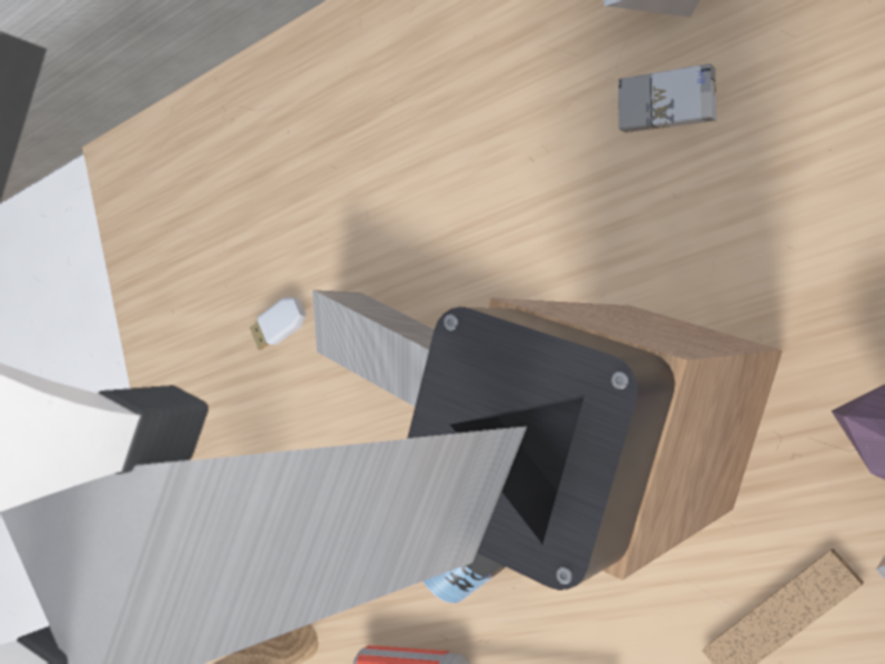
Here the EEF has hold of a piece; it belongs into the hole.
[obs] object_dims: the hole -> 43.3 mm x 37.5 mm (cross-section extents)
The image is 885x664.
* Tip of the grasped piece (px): (463, 476)
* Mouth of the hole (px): (523, 454)
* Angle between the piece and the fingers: 7°
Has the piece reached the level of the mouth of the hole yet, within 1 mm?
No
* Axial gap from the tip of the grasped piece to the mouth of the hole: 22.4 mm
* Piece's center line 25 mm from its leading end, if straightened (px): (409, 490)
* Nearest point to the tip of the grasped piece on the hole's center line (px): (484, 464)
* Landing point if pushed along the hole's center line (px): (503, 465)
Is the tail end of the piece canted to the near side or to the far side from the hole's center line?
Near side
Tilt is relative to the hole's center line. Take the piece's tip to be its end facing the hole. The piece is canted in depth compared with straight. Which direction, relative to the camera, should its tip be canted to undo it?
Toward the camera
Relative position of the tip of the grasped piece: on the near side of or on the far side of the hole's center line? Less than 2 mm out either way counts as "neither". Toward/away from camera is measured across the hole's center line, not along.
Far side
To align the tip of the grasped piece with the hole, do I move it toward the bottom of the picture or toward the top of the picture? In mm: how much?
1.4 mm up
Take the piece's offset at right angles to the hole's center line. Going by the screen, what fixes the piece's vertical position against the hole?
Bring it higher
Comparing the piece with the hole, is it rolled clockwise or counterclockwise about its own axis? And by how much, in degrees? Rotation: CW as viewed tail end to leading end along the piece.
5° clockwise
